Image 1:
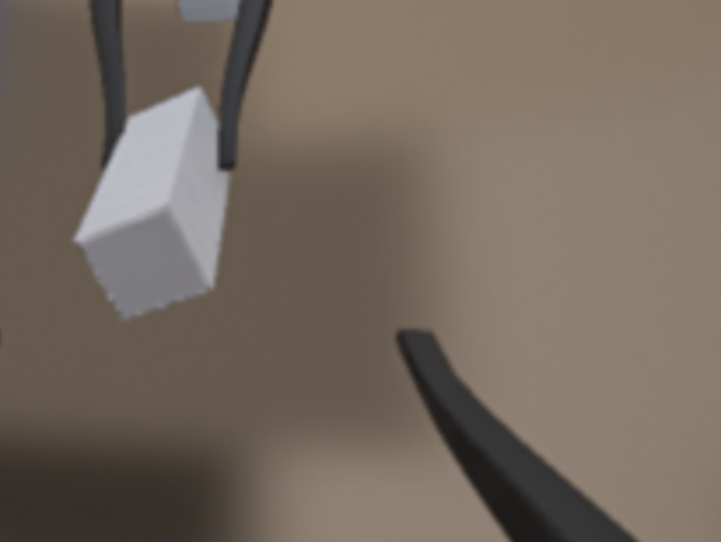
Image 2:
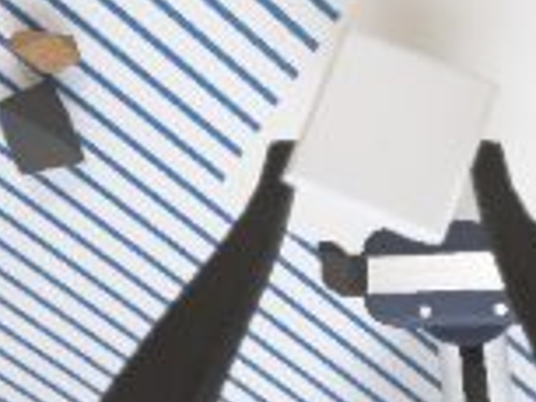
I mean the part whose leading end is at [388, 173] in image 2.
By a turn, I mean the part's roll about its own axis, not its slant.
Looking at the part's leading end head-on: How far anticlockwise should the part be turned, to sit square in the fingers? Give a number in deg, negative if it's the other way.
-21.5
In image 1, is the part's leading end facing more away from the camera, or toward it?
Toward
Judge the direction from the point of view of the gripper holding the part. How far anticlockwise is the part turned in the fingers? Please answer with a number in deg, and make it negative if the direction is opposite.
-21.5
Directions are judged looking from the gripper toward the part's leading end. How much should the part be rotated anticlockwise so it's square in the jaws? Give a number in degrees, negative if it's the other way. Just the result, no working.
21.5
